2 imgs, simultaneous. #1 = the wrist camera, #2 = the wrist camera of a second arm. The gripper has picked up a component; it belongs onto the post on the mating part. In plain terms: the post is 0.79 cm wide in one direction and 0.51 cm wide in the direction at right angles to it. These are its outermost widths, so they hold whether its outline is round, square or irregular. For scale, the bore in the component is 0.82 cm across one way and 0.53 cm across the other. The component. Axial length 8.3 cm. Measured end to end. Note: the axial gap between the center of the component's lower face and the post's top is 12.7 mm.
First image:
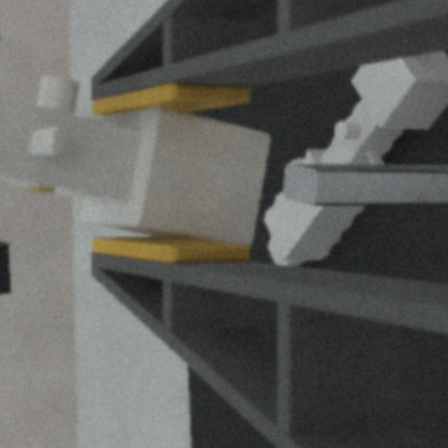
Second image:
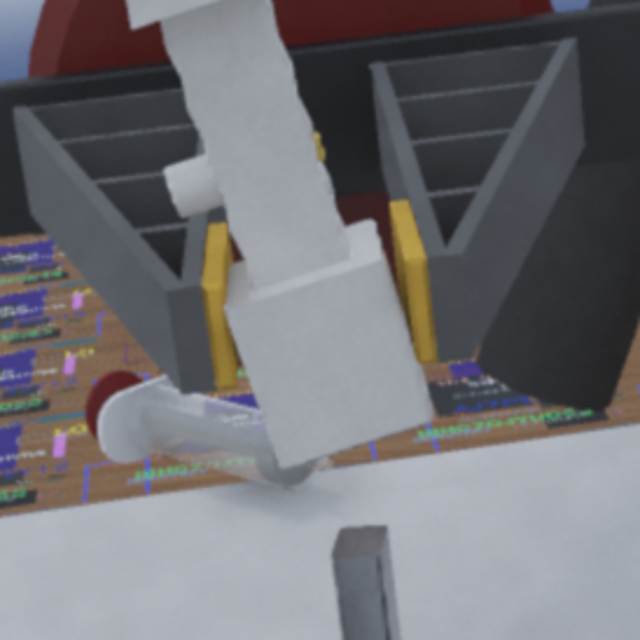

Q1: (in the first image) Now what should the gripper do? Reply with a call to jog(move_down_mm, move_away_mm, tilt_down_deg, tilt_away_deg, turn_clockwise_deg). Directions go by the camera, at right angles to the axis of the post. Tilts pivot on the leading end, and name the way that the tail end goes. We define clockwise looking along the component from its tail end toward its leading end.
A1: jog(-1.0, 0.9, 11, 1, 9)
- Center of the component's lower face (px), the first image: (224, 191)
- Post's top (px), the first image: (300, 184)
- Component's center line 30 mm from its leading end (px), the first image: (24, 145)
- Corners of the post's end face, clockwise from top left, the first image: (286, 162), (318, 170), (315, 206), (282, 197)
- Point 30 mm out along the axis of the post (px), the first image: (106, 183)
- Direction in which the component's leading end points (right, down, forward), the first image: [0.93, 0.20, 0.31]
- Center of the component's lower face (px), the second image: (354, 418)
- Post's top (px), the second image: (359, 541)
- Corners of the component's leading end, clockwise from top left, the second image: (280, 414), (422, 368), (435, 422), (280, 472)
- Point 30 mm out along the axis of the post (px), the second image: (323, 252)
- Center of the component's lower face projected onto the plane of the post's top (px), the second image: (369, 536)
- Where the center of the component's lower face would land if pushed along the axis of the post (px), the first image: (304, 191)
